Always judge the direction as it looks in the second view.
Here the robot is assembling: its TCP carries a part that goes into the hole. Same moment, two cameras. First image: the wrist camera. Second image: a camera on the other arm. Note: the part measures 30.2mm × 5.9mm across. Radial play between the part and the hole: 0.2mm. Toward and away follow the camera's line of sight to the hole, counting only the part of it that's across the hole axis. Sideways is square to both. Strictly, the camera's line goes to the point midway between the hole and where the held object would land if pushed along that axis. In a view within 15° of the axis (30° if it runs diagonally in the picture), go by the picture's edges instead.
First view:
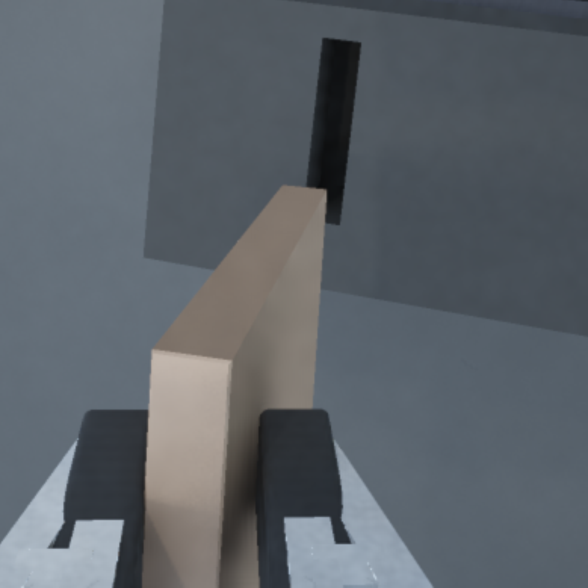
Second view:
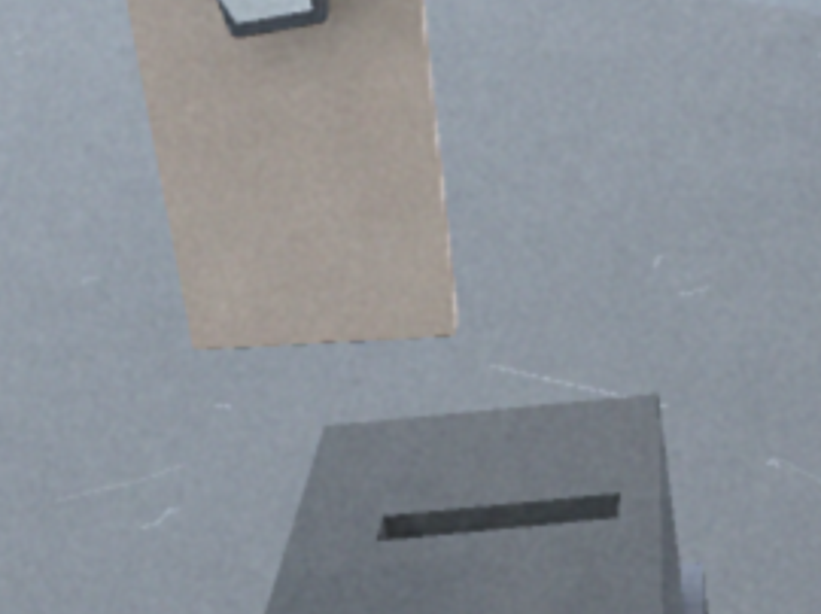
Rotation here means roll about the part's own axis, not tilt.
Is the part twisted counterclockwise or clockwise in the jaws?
Clockwise
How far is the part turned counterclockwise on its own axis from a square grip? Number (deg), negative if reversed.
-2
